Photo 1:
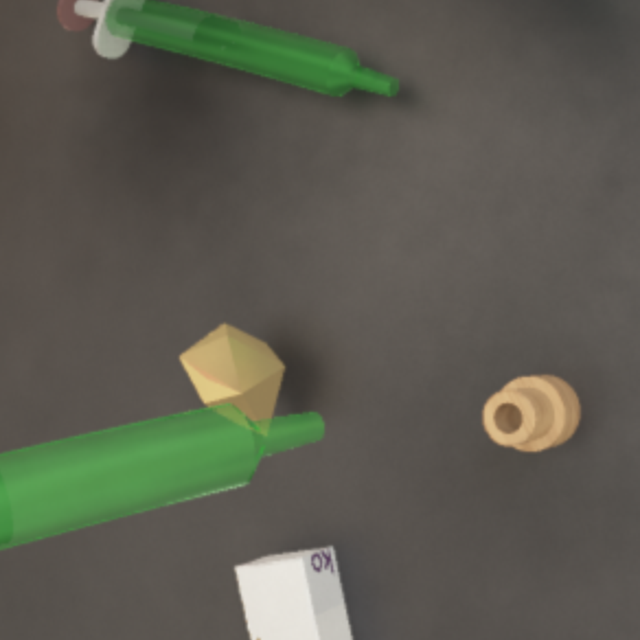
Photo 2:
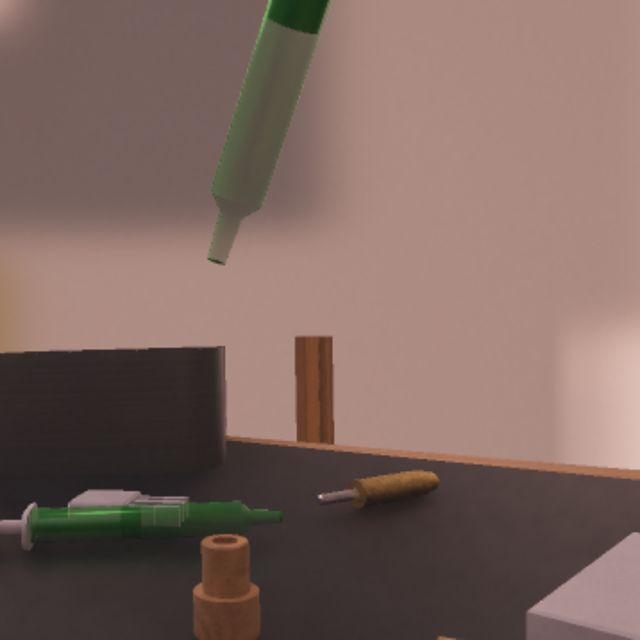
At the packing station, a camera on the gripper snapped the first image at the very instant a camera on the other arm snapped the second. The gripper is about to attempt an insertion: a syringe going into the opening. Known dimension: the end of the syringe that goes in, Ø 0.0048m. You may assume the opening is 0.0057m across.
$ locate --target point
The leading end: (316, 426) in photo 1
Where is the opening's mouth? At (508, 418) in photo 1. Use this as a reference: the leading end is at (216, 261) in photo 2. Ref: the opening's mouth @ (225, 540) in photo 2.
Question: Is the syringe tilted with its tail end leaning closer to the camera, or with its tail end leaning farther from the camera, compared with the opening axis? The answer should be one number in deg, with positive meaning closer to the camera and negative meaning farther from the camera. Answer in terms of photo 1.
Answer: -26
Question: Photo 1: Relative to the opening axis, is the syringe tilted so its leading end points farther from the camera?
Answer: no
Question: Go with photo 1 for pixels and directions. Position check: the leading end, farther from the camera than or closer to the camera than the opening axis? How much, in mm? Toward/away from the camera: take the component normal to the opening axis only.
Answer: 3.3 mm farther
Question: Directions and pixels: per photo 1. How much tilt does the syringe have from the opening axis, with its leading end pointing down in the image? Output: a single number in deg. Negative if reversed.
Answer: -2
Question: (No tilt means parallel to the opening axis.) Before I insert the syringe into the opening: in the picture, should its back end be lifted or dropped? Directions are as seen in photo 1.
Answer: Lifted
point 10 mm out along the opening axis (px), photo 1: (486, 422)
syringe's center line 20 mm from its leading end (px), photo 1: (184, 456)
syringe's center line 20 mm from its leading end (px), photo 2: (248, 162)
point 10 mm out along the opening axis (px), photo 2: (223, 494)
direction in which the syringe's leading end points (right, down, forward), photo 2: [-0.29, 0.89, 0.34]
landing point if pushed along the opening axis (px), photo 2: (223, 547)
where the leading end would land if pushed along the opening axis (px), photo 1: (487, 399)
